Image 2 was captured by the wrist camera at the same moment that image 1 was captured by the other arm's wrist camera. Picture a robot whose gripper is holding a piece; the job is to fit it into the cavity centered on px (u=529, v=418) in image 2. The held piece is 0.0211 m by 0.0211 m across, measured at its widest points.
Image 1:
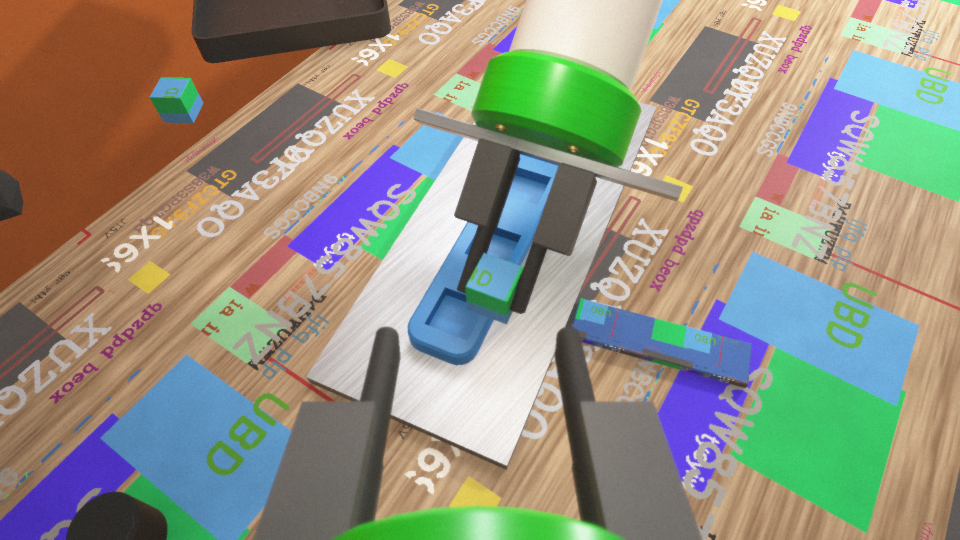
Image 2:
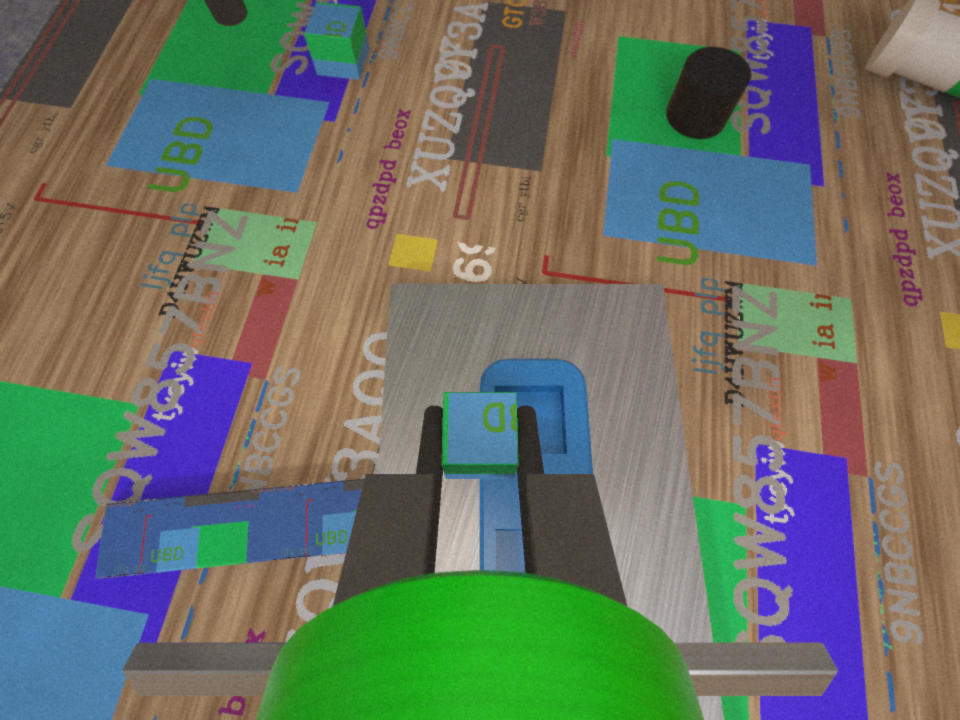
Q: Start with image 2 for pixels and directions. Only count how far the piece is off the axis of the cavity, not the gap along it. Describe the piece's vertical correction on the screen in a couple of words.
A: Move it up

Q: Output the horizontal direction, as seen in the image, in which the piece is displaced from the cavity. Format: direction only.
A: left

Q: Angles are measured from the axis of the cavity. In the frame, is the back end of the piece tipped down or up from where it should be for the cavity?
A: up

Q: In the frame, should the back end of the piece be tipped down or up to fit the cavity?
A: down

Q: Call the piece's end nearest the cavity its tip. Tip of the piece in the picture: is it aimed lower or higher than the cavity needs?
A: lower
